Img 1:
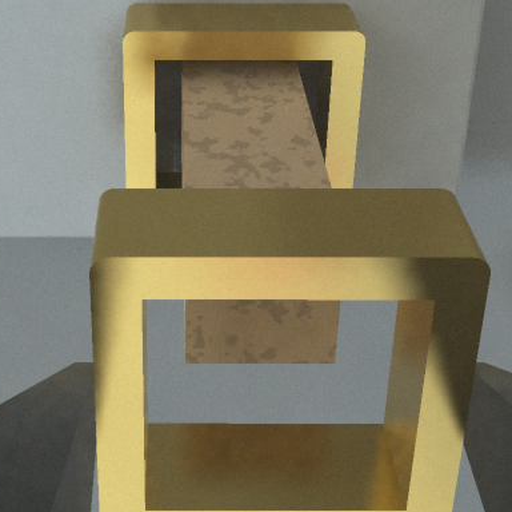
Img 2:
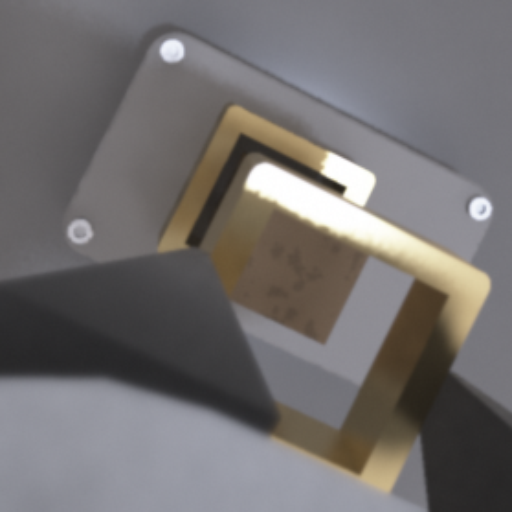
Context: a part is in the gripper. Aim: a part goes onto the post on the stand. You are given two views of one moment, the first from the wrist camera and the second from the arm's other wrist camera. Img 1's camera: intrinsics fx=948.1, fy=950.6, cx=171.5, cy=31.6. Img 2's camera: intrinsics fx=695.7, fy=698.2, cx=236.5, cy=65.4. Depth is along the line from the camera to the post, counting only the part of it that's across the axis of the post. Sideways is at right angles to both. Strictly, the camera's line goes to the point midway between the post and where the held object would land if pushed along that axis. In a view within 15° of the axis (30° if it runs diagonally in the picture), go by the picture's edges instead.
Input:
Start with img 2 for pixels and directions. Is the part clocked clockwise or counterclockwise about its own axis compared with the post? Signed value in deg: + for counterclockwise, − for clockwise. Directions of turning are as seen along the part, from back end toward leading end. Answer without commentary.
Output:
0
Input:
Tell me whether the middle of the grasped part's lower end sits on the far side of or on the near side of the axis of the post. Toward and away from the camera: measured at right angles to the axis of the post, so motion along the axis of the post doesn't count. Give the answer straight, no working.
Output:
Far side
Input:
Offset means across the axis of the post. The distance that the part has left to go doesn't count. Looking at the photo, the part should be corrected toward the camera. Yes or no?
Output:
Yes
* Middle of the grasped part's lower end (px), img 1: (270, 329)
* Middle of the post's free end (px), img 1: (263, 302)
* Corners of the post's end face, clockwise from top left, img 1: (186, 238), (345, 238), (335, 363), (185, 363)
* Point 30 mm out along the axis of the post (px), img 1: (289, 503)
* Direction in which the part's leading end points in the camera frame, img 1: [0.00, -0.40, 0.92]
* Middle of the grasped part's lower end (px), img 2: (301, 311)
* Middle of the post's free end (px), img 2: (300, 270)
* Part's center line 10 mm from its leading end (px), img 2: (314, 336)
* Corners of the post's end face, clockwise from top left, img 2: (276, 194), (375, 244), (324, 345), (224, 297)
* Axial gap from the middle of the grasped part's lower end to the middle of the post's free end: 10 mm
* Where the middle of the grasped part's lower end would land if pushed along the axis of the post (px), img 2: (291, 291)
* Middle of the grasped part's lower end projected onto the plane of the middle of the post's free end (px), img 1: (263, 277)
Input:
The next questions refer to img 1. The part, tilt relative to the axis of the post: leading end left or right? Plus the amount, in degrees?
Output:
0°
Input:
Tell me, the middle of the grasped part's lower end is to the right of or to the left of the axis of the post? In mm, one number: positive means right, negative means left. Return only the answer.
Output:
0
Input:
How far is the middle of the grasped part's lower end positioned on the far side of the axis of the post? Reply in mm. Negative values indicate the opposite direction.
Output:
-4
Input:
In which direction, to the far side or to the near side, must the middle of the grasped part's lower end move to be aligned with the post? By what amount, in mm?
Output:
Far side, 4 mm
